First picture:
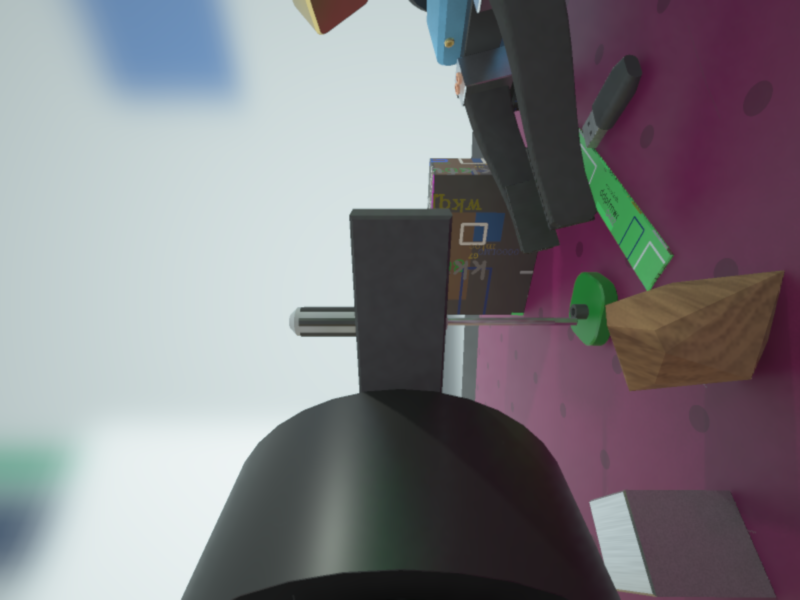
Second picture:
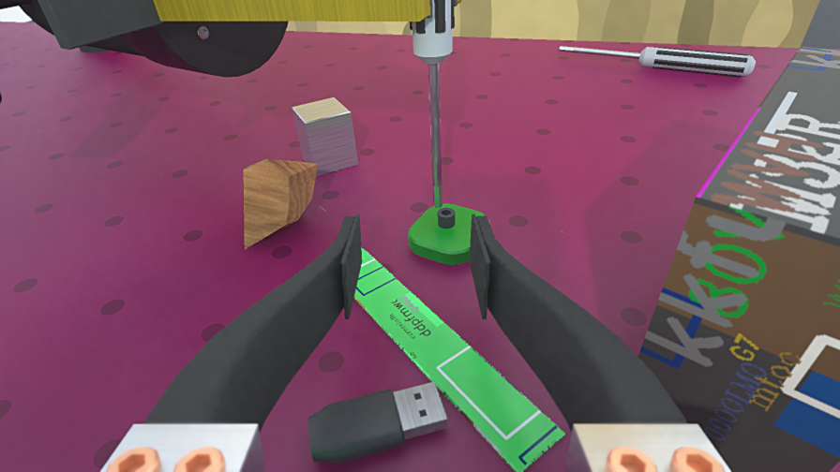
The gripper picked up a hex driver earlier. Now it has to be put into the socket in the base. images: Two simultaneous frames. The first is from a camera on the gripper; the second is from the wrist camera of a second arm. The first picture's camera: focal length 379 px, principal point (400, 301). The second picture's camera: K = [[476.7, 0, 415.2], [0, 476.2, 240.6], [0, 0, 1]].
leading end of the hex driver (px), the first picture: (576, 321)
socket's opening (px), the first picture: (573, 311)
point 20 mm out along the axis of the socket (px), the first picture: (528, 311)
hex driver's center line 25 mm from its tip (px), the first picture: (518, 321)
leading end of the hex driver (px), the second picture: (438, 206)
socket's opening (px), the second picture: (446, 212)
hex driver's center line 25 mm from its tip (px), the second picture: (436, 148)
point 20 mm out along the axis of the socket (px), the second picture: (445, 167)
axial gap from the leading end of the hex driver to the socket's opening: 0 mm
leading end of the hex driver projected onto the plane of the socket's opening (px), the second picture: (438, 206)
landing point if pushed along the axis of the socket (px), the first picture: (576, 321)

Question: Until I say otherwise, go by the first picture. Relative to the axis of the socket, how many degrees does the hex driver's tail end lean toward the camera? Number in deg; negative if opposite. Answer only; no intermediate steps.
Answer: +0.1

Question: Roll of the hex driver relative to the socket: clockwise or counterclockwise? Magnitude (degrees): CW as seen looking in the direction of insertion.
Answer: Can't tell exactly from this view: probably between 9.0° counterclockwise and 38.0° counterclockwise. I'd look again from closer, or from another side.

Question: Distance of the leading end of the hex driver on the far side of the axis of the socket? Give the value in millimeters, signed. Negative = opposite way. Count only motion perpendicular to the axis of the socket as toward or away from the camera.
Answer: -3

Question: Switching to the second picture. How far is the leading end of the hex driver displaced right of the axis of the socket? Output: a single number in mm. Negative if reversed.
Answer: -3

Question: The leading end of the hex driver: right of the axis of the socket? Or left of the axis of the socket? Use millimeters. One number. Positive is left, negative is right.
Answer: +3
